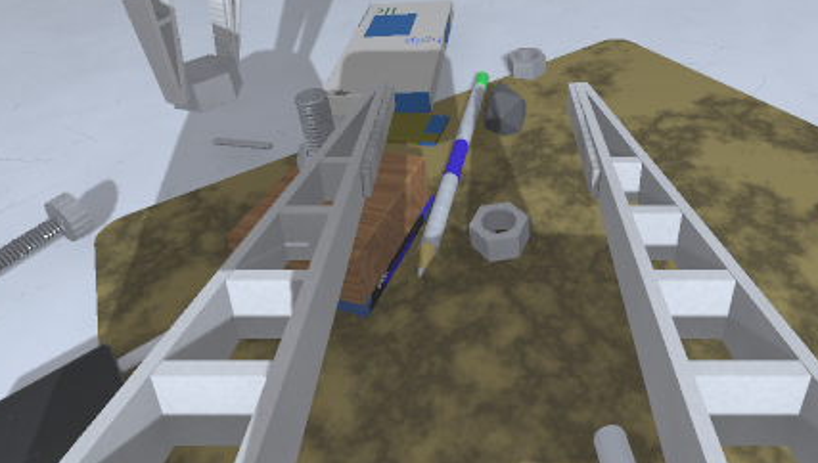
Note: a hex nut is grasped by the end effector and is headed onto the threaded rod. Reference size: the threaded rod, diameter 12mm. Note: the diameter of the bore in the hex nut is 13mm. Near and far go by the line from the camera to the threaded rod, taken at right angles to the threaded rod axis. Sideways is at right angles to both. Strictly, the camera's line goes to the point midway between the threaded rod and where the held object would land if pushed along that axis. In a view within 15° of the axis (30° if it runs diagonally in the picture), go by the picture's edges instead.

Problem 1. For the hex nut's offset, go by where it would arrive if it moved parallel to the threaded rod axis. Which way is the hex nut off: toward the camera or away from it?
Toward the camera, 5.1 mm.
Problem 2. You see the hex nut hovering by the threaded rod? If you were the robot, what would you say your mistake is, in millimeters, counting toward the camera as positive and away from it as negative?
+5.1 mm
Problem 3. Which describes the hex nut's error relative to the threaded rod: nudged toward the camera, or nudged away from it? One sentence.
It's nudged toward the camera.
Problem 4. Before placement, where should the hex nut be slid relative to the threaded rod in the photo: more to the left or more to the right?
It should be slid more to the right.
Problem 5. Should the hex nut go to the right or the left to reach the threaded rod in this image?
The right
